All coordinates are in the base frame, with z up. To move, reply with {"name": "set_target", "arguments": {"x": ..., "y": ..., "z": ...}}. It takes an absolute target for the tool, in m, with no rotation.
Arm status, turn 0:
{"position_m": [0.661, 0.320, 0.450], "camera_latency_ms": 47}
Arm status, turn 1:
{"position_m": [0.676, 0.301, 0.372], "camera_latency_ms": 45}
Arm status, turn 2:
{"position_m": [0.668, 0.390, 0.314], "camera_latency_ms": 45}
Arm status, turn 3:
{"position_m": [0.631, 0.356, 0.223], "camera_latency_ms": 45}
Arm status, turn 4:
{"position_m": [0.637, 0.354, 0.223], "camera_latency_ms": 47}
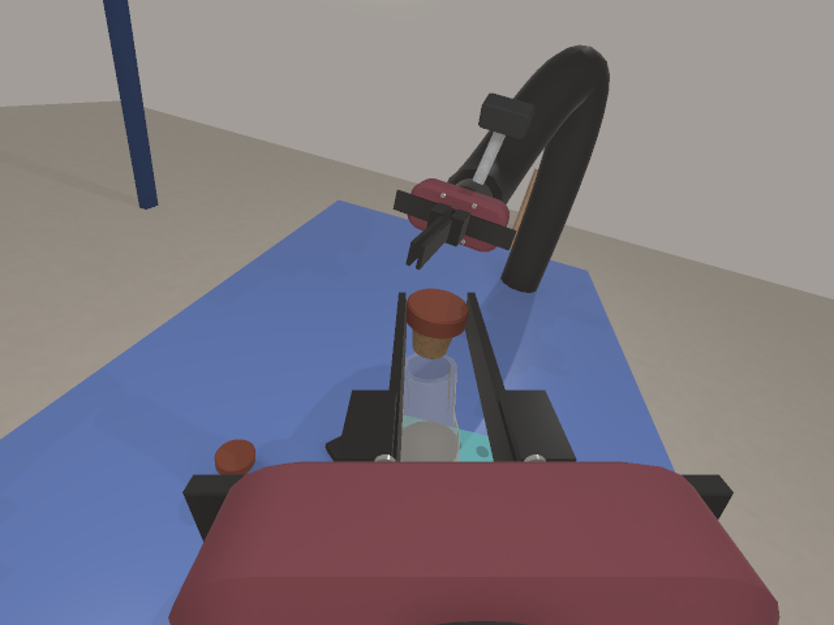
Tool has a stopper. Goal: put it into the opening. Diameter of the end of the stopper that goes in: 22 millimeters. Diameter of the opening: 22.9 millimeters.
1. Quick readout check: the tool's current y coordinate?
0.354
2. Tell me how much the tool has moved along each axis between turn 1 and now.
[-0.039, 0.053, -0.149]
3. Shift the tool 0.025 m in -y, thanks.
{"name": "set_target", "arguments": {"x": 0.637, "y": 0.329, "z": 0.223}}
